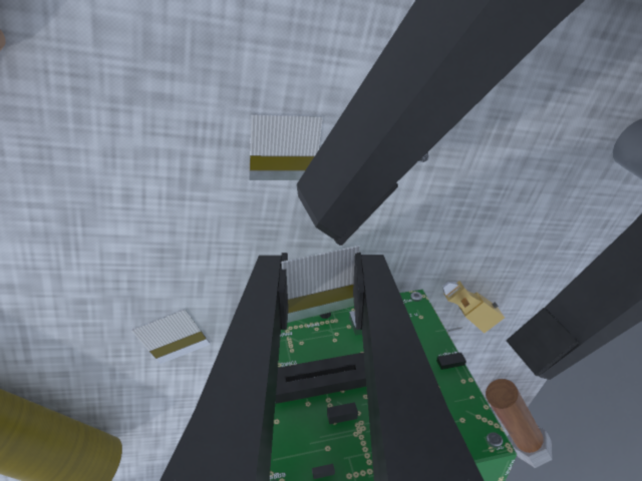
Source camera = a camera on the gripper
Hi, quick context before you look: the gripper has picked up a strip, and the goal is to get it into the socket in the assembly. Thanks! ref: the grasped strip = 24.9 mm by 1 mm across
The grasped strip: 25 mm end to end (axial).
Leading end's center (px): (321, 313)
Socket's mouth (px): (321, 372)
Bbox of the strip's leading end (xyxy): [285, 303, 356, 322]
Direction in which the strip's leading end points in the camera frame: [0.00, 0.81, 0.59]
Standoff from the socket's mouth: 2.87 cm
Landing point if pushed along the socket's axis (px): (321, 368)
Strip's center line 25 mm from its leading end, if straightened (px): (321, 254)
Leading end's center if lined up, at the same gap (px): (320, 317)
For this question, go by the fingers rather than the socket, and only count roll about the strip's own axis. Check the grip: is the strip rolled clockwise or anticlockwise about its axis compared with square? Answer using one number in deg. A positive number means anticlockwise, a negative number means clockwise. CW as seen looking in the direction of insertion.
+19
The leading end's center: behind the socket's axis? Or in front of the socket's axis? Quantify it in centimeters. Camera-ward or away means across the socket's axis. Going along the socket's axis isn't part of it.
Behind, 0.20 cm
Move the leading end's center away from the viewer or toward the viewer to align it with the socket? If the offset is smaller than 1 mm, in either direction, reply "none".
Toward
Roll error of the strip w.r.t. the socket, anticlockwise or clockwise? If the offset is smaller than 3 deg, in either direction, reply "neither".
Anticlockwise
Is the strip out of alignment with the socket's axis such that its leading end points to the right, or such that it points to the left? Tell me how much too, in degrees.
0 deg
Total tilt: 1 deg
